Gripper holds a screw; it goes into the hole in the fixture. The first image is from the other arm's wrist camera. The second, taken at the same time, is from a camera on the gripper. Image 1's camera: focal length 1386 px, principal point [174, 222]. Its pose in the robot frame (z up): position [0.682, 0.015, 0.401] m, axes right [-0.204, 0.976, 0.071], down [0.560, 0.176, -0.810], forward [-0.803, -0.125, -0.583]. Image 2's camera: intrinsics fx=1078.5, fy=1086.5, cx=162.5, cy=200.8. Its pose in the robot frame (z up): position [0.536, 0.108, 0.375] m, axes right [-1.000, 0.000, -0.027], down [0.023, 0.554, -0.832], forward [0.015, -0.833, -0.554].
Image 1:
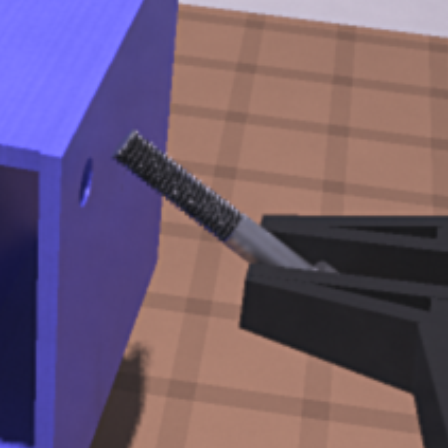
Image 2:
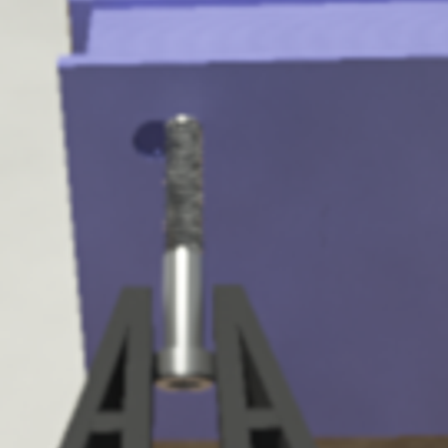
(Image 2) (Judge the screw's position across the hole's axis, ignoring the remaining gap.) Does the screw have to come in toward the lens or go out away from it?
out
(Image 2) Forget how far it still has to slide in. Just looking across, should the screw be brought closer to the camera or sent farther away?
farther away
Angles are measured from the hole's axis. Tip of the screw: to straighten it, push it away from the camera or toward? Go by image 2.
Away
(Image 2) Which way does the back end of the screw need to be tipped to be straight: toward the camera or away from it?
The back end needs to be tipped toward the camera.
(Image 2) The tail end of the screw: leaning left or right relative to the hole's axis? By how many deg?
0.8° left
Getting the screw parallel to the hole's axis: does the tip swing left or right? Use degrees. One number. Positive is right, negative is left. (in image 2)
-0.8
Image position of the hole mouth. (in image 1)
[86, 182]
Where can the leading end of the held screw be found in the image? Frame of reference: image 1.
[121, 143]
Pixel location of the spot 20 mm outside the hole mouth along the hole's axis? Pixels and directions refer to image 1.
[239, 209]
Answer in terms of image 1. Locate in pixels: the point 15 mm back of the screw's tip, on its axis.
[212, 212]
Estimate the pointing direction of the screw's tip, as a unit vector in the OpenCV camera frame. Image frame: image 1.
[-0.78, -0.59, -0.19]
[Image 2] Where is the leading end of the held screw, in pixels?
[183, 125]
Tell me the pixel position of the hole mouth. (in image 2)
[156, 140]
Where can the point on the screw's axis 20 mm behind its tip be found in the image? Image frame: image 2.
[184, 268]
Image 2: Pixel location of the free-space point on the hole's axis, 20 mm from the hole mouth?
[155, 224]
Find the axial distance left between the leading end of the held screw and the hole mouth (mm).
3.6
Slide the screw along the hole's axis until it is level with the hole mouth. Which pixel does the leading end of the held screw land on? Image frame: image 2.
[183, 111]
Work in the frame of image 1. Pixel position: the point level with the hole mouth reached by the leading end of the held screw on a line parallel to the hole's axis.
[94, 138]
